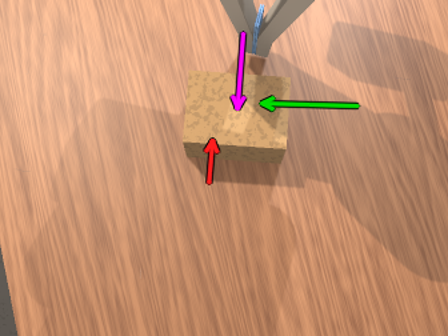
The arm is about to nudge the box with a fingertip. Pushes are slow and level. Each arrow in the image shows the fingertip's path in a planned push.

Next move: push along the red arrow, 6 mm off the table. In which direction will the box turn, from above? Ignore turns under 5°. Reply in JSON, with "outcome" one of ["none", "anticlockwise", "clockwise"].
{"outcome": "clockwise"}
